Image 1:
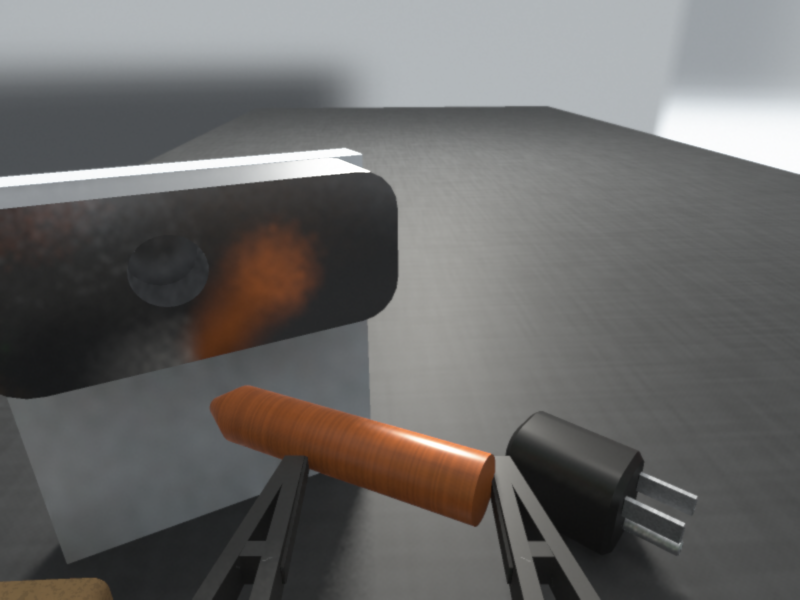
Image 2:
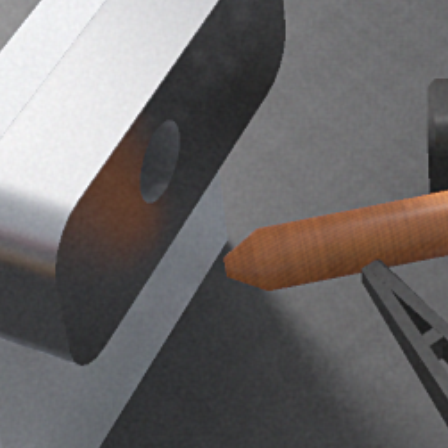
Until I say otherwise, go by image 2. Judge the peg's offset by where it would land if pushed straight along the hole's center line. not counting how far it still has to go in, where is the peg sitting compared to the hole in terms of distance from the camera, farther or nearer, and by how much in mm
farther, 27.3 mm

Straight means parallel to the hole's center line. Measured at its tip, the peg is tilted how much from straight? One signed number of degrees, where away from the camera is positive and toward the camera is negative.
-20.9°

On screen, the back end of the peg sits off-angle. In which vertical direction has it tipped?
Up

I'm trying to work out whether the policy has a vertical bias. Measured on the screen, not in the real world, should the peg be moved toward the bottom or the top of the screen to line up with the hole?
Top

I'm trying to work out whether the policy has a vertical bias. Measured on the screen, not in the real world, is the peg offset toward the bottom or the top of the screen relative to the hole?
Bottom

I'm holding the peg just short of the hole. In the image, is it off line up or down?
down
